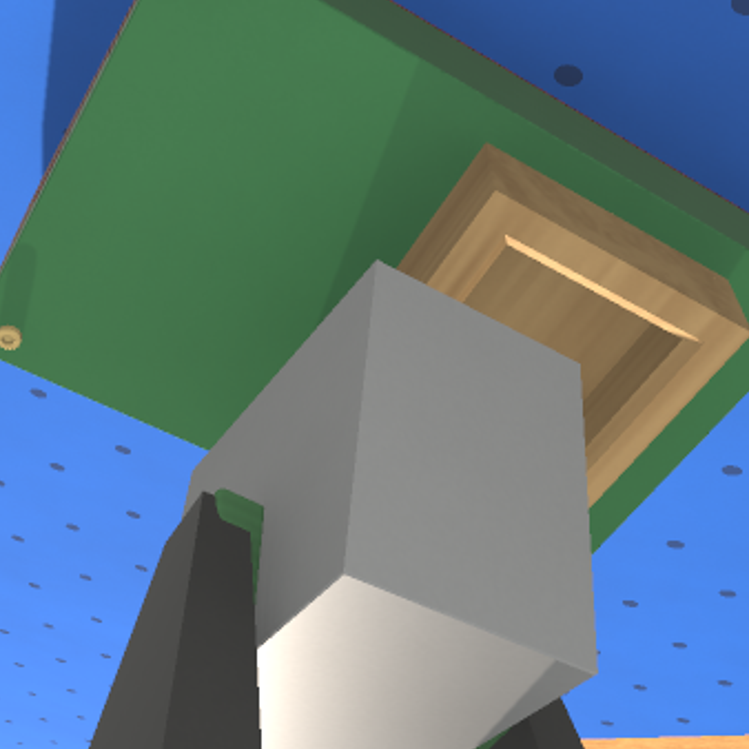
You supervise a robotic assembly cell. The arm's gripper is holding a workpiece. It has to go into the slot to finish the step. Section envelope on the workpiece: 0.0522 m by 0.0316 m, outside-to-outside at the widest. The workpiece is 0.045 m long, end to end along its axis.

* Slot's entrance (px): (497, 423)
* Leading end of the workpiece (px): (373, 419)
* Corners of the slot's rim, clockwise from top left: (508, 251), (685, 346), (487, 566), (322, 494)
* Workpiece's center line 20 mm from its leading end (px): (362, 537)
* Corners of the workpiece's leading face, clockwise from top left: (376, 258), (580, 362), (371, 544), (192, 469)
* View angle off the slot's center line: 39°
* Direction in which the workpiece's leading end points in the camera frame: [0.07, -0.72, 0.69]
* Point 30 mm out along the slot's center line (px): (517, 560)
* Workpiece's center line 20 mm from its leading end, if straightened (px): (375, 516)
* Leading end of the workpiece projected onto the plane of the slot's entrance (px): (372, 360)

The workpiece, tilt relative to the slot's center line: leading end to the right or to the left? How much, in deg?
6° right

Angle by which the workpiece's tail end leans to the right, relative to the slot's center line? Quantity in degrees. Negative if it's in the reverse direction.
-6

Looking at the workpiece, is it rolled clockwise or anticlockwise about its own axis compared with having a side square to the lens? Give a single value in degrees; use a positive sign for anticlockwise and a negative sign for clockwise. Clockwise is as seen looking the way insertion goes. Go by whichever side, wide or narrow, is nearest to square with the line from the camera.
-28

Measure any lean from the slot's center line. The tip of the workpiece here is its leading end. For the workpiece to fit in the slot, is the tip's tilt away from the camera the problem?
No

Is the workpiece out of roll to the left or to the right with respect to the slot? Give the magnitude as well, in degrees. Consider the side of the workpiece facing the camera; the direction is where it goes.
1° right

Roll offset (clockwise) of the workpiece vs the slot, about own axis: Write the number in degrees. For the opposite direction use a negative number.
1

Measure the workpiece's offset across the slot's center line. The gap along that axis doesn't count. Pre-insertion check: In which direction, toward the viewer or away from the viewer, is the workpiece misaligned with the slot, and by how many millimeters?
Toward the viewer, 14.0 mm

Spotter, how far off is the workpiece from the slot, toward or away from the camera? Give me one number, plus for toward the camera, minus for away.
+14.0 mm
